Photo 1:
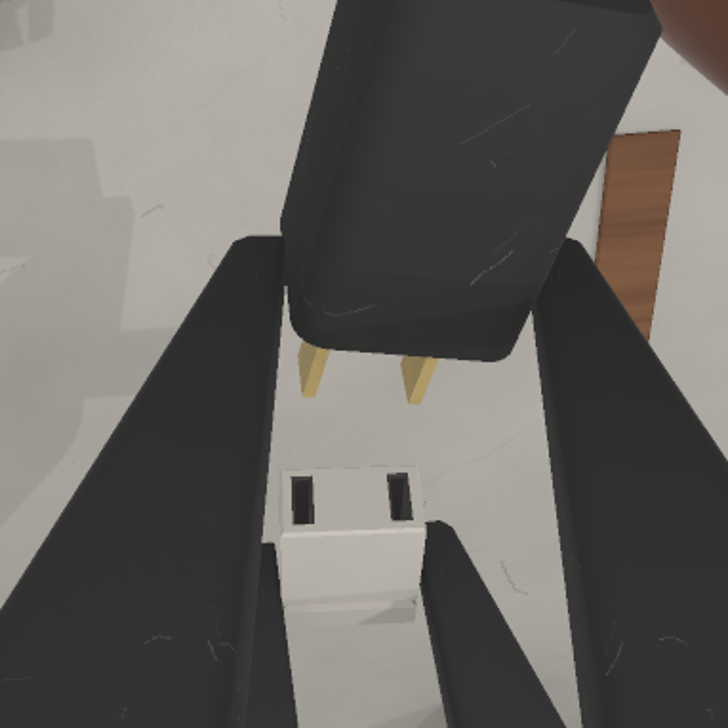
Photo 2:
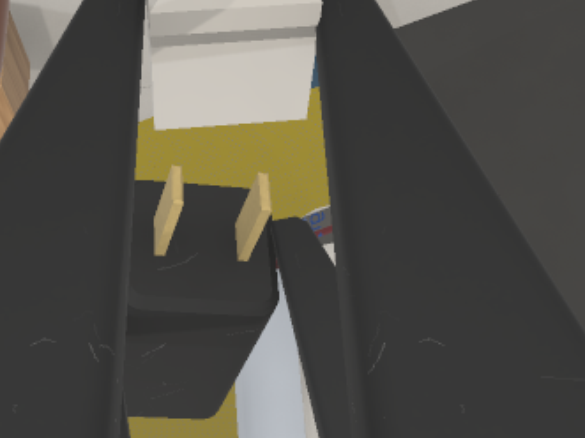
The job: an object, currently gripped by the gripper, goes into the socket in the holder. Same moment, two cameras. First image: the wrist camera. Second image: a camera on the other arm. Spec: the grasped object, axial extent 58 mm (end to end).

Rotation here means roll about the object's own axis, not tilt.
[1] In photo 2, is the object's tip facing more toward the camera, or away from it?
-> Toward
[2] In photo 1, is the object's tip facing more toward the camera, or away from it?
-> Away
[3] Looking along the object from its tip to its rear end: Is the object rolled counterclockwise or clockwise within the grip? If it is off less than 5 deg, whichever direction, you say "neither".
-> Clockwise
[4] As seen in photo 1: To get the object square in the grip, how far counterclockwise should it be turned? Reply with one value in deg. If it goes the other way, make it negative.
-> -8.1
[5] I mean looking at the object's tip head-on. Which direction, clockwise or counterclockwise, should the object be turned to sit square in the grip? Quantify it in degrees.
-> Counterclockwise, 8.1 deg
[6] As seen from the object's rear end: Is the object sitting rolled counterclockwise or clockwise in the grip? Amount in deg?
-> Counterclockwise, 8.1 deg
